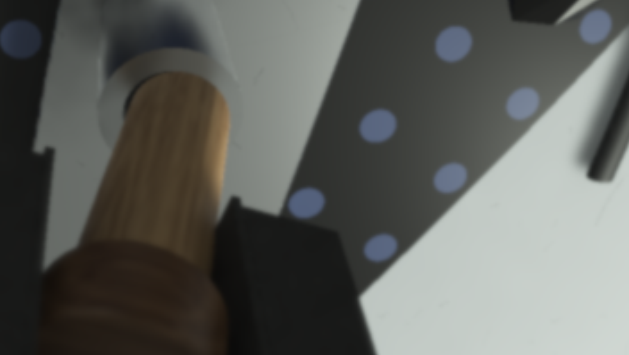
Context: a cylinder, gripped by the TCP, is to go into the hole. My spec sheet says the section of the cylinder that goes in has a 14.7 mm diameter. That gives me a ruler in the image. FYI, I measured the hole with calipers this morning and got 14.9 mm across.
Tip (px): (179, 118)
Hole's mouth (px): (170, 114)
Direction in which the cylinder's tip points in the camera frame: [0.10, -0.57, 0.81]

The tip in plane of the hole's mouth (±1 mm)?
No
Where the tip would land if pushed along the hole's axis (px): (176, 96)
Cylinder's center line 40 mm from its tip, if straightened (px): (208, 304)
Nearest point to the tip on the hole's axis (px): (173, 136)

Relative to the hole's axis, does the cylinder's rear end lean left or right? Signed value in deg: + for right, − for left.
-10

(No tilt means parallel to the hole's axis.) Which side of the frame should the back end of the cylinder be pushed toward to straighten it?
Right

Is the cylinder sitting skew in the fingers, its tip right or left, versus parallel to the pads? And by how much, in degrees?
Right, 11°

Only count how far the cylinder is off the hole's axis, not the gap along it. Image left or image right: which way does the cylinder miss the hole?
Image right

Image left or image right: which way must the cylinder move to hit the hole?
Image left

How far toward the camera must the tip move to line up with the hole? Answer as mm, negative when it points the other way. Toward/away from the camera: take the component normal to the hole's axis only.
-3

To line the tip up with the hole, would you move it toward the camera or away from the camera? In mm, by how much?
Away, 3 mm

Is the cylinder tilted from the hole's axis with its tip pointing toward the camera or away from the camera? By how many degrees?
Away, 5°

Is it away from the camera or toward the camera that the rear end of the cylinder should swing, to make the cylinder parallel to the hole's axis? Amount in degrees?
Away, 5°
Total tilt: 11°
